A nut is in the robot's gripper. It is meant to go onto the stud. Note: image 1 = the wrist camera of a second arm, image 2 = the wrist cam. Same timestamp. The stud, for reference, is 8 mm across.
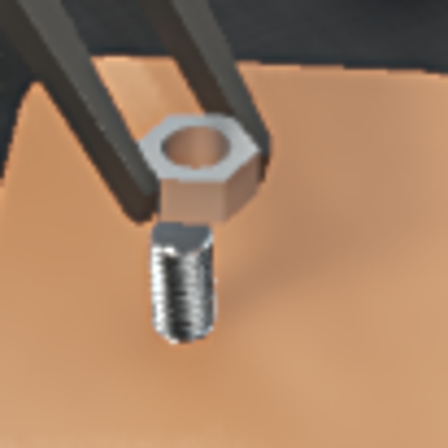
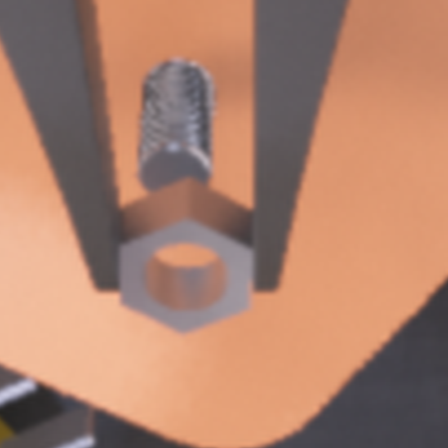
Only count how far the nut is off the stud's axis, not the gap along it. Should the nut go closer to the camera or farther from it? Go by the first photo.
Farther
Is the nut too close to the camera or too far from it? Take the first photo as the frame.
Too close
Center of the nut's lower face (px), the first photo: (198, 192)
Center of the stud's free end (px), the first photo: (181, 232)
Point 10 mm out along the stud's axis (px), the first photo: (180, 169)
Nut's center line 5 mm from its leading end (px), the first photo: (196, 159)
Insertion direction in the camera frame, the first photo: [0.07, 0.84, 0.54]
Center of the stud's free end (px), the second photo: (174, 175)
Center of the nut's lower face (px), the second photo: (187, 234)
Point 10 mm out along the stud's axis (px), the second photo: (171, 239)
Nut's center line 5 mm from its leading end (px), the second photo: (186, 266)
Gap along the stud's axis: 7.2 mm
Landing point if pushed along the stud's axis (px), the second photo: (189, 188)
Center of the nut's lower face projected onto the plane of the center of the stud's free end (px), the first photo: (198, 236)
